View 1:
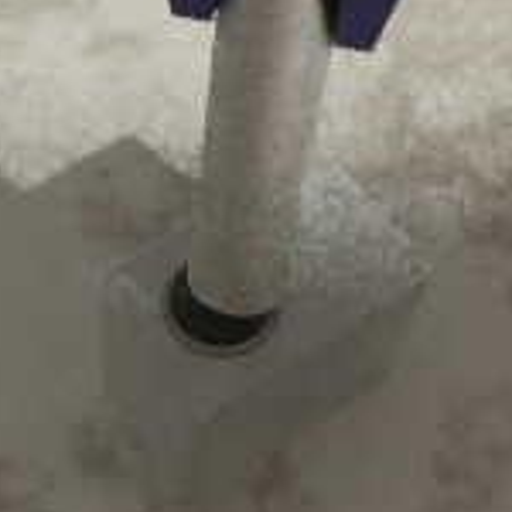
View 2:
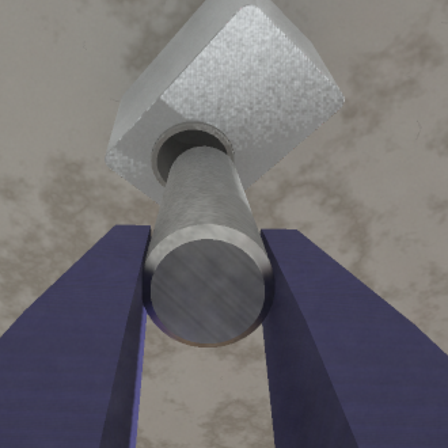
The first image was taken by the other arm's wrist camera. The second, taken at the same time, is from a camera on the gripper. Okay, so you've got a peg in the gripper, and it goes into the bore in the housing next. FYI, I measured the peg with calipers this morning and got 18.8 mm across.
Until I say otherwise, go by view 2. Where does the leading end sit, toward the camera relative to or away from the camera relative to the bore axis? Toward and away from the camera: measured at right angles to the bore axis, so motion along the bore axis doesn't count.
away
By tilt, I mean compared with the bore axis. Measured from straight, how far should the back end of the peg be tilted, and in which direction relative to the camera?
19°, away from the camera
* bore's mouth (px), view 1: (221, 301)
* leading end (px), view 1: (236, 289)
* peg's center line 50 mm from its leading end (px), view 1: (274, 37)
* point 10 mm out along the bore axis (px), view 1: (224, 272)
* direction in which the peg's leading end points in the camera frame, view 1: [-0.05, 0.66, 0.75]
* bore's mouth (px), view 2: (192, 162)
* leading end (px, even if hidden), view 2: (203, 179)
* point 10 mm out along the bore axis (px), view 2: (192, 180)
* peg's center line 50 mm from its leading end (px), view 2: (205, 237)
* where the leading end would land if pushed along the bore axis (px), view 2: (202, 166)
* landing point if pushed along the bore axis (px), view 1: (234, 309)
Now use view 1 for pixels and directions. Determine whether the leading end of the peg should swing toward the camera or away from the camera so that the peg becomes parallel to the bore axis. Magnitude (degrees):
away, 19°
